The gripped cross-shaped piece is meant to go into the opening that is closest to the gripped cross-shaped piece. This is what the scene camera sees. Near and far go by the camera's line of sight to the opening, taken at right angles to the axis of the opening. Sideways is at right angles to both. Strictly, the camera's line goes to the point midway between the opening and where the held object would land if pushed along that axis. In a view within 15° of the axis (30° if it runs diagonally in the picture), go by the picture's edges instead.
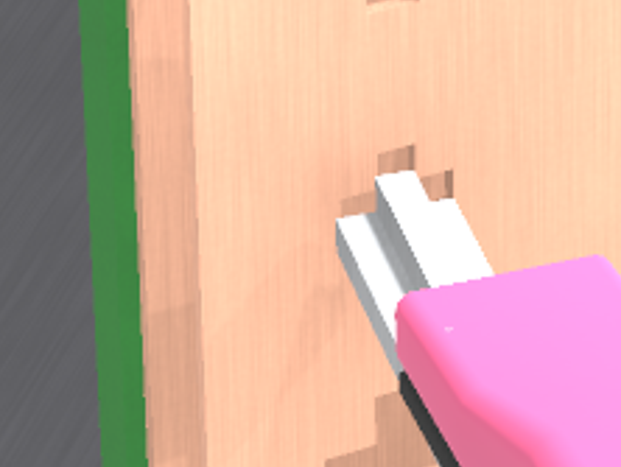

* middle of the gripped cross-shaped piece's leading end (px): (393, 221)
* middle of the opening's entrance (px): (397, 202)
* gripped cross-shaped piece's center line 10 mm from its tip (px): (419, 273)
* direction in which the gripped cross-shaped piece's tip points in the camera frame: [-0.35, -0.39, 0.85]
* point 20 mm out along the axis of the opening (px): (482, 294)
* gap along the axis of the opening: 2 mm
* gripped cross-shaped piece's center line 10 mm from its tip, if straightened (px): (435, 267)
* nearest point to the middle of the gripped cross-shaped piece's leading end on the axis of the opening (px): (407, 212)
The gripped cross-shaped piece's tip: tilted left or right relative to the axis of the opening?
right
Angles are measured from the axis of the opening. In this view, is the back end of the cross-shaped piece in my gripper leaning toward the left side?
Yes
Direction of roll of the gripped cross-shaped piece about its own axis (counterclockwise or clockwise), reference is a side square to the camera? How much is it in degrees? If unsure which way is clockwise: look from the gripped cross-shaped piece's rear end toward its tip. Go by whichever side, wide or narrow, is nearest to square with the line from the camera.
clockwise, 21.4 deg
